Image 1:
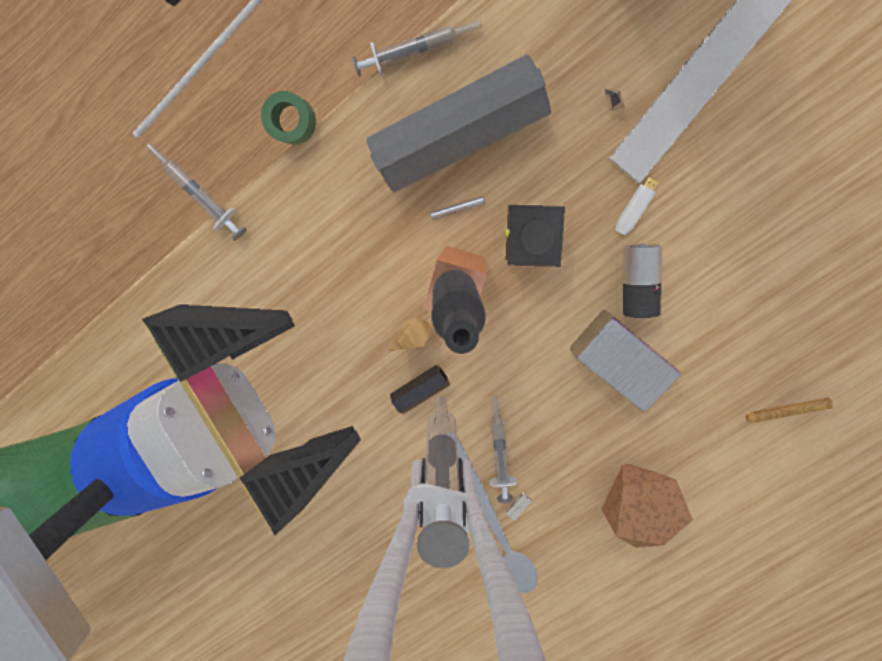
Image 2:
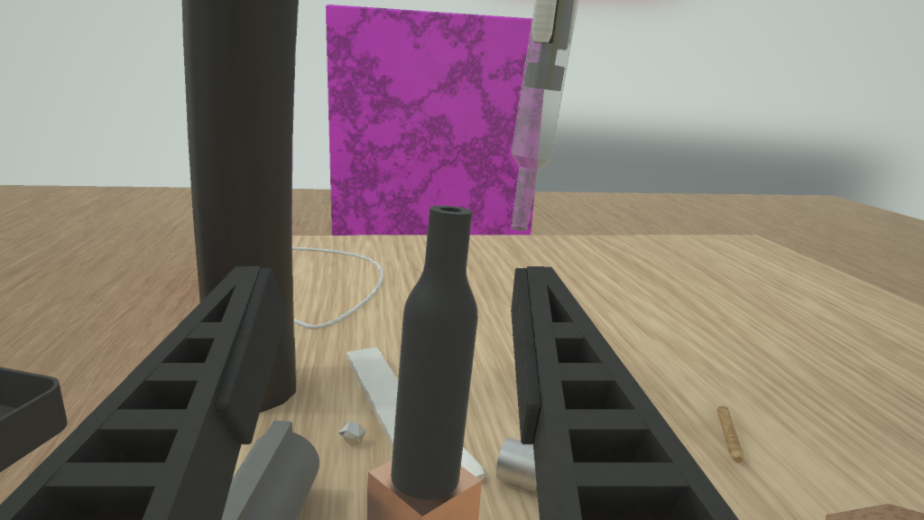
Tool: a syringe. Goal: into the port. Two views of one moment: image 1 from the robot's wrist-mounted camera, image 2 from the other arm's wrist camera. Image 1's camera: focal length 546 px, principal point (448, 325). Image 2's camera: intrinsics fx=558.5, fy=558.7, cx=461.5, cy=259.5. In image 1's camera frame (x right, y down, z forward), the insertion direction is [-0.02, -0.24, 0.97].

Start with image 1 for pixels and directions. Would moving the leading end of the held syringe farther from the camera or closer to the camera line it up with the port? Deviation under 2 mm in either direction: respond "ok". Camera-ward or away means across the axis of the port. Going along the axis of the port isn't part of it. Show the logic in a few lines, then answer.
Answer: Image 1: tip at (441, 401), port at (461, 337)
Image 2: tip at (519, 228), port at (450, 209)
Let g be the gap along the axis, d the offset away from image 1's camera, and s the offset to the right in image 1
s ≈ -9.9 mm
In image 1 it looks 24.5 mm out along the axis: 0.27 g + 0.96 d + 0.08 s = 24.5
In image 2 it looks -3.4 mm out along the axis: 0.98 g - 0.08 d + 0.17 s = -3.4
Solving: g = 0.4 mm, d = 26.2 mm
Final answer: Closer
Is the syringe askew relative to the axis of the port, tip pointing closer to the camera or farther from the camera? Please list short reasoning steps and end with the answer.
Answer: Tip at (441, 401)
50 mm back along its center line: (442, 464)
If it were straight, that would be at (441, 459)
The difference has a component of 5.0 px farther from the camera
At about 2.83 px/mm, that's 5.0 / 2.83 = 1.8 mm
Its back end leans asin(1.8 / 50) = 2° that way, so its tip points closer to the camera
Final answer: Closer
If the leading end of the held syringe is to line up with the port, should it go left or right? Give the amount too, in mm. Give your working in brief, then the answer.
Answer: Tip at (441, 401), port at (461, 337)
Gap along the axis ≈ 0.2 mm
Pushed straight in, it lands at (441, 400)
Its miss has a component of 24.6 px left
Scale that way ≈ 2.48 px/mm
Offset = 24.6 / 2.48 = 9.9 mm
Final answer: Right, 9.9 mm
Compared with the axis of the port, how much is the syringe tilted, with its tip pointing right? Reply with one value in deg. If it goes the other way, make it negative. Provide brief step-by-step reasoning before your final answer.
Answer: Tip at (441, 401)
50 mm back along its center line: (442, 464)
If it were straight, that would be at (441, 459)
The difference has a component of 0.0 px left
At about 3.12 px/mm, that's 0.0 / 3.12 = 0.0 mm
Its back end leans asin(0.0 / 50) = 0° that way
Final answer: 0
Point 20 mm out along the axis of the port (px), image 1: (463, 351)
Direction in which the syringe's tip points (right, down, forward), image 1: [-0.02, -0.28, 0.96]
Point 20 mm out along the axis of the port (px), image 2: (457, 146)
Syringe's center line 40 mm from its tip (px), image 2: (543, 83)
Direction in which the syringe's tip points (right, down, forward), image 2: [-0.13, 0.95, 0.28]
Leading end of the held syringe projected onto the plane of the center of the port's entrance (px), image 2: (519, 229)
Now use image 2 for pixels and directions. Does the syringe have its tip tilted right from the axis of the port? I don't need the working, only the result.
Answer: No
